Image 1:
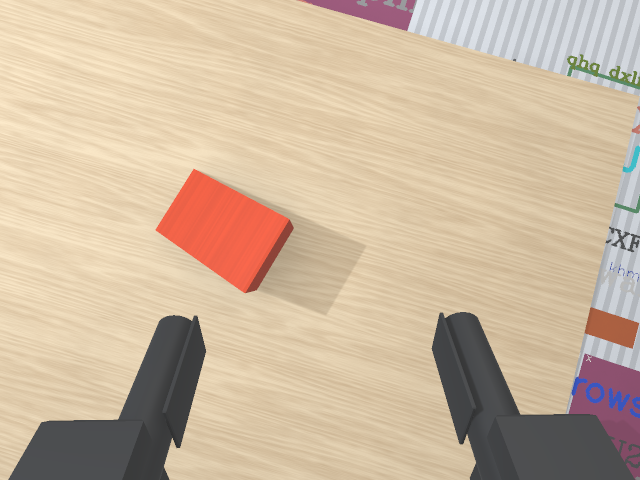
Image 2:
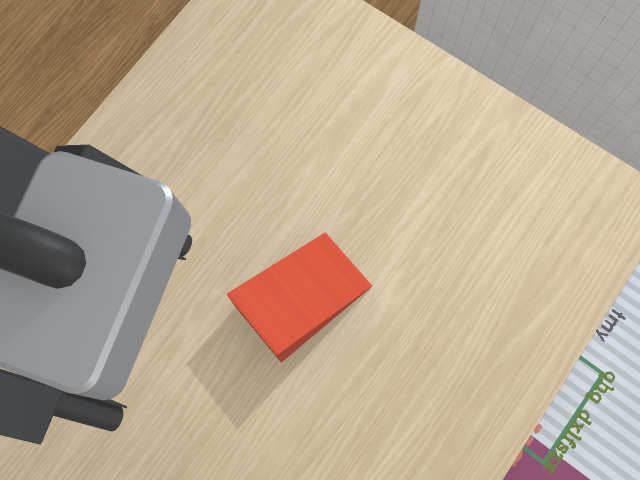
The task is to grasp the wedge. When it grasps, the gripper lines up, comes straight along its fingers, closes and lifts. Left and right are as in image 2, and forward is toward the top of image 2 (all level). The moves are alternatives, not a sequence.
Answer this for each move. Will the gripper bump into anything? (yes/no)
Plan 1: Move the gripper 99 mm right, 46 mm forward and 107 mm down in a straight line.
no
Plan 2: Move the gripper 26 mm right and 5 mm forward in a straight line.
no
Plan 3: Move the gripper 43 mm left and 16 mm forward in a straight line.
no
